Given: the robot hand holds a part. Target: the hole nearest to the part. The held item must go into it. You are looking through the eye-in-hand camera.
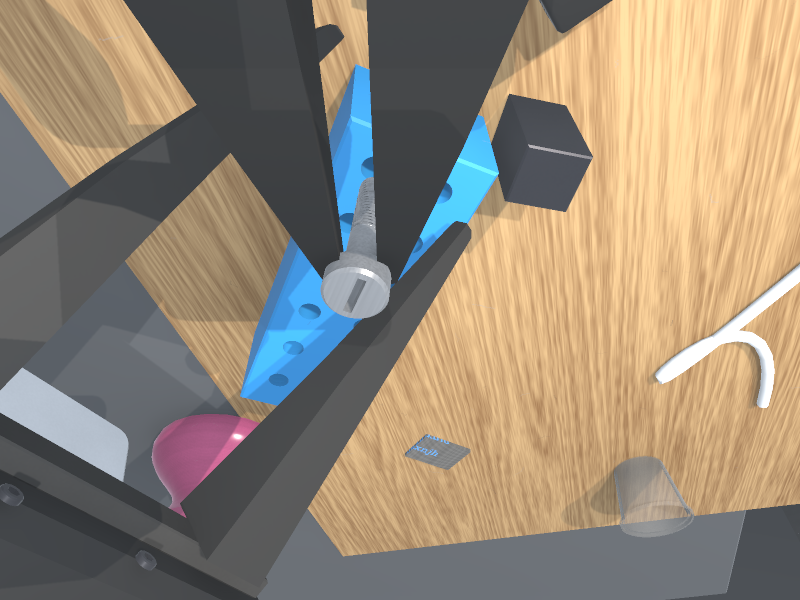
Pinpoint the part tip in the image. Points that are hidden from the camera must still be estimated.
(374, 188)

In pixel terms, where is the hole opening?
(374, 168)

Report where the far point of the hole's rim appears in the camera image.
(374, 180)

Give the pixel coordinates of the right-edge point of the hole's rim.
(388, 169)

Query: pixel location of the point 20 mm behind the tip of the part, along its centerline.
(366, 231)

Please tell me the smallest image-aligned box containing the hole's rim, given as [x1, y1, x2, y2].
[360, 156, 388, 180]

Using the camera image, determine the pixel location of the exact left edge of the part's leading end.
(360, 187)

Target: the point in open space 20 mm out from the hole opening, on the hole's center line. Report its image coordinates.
(373, 206)

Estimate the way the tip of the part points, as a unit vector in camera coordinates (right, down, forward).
[0.08, -0.68, 0.73]

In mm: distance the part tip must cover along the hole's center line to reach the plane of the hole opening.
18.2 mm

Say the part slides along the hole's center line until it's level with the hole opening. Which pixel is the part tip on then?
(375, 155)

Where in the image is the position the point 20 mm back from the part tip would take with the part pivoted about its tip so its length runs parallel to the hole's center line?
(372, 232)

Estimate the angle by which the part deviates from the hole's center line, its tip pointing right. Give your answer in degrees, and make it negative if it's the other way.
5

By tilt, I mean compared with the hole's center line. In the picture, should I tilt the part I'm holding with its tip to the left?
Yes

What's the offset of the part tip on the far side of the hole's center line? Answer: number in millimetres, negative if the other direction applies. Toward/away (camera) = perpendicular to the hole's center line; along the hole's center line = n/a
-4.4

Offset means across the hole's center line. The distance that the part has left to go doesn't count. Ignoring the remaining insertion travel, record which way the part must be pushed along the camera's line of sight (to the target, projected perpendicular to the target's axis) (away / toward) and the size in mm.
Away, 4.4 mm

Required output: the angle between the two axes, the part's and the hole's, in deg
5
